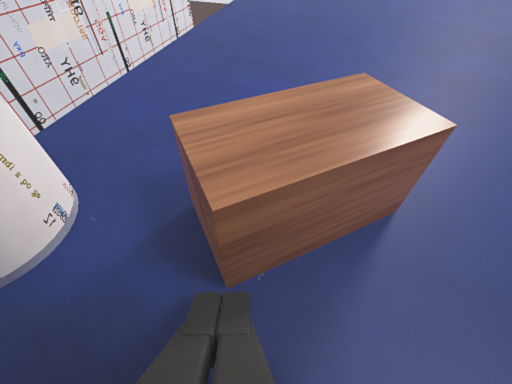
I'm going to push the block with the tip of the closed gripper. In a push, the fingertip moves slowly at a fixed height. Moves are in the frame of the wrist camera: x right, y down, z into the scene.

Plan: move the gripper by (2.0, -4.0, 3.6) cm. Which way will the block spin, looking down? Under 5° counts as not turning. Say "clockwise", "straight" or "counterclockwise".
clockwise

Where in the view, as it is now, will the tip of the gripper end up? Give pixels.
(272, 194)

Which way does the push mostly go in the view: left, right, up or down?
up

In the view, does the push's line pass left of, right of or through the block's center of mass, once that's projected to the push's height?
Left of it
